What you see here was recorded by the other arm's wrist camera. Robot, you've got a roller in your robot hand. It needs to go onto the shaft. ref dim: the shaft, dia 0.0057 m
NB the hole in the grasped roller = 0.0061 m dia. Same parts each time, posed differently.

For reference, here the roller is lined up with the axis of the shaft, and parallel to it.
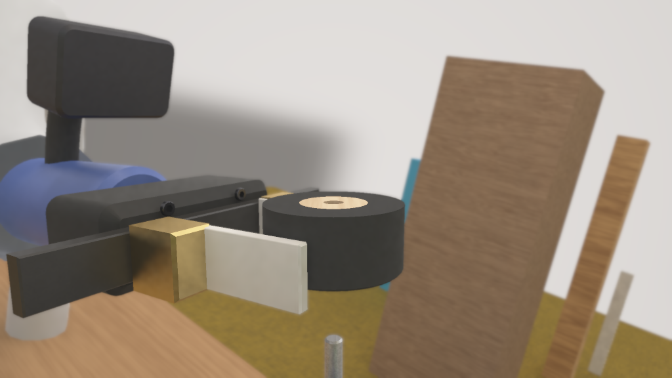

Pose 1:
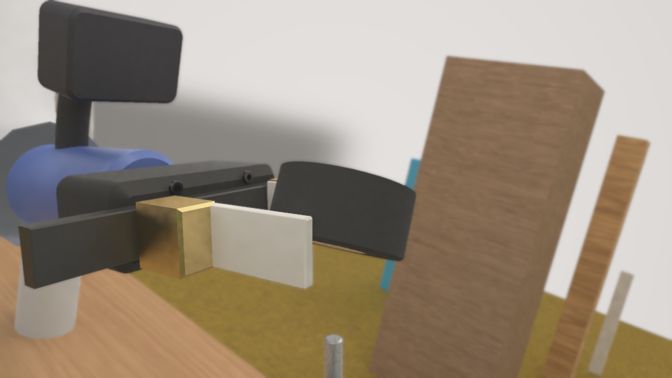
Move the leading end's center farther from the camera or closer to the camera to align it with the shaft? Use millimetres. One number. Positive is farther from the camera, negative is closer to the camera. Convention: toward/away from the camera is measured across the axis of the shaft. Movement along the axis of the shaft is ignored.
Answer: +1.3
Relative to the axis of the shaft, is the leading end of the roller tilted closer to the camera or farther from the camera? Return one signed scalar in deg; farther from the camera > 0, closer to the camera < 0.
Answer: -18
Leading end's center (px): [333, 246]
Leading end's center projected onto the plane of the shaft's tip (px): [333, 339]

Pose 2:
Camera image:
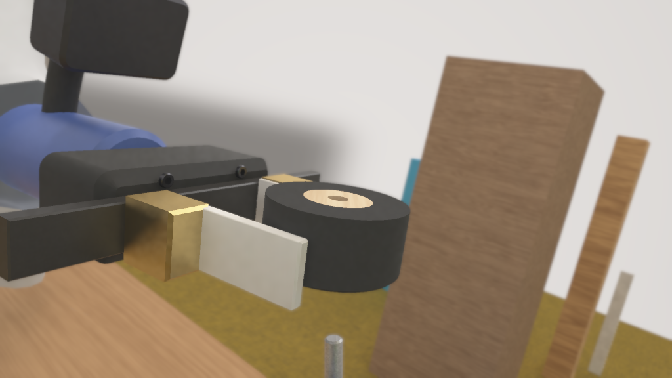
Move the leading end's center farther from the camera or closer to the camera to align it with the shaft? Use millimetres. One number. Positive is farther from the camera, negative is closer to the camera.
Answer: +1.9
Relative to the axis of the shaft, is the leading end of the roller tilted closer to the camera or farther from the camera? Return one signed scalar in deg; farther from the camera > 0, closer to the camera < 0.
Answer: +4
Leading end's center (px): [329, 262]
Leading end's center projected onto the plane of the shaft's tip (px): [329, 341]

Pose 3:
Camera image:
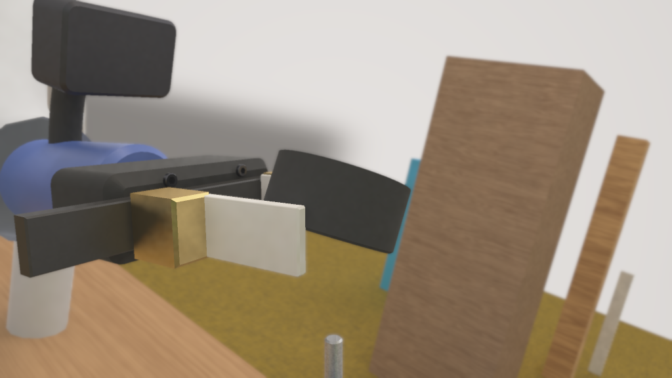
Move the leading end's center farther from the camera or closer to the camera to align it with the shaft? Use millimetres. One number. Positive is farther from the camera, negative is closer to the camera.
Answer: -1.7
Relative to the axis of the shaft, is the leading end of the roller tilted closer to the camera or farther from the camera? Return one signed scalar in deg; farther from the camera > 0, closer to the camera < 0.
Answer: -13
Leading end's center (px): [325, 234]
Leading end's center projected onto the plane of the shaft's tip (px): [326, 335]
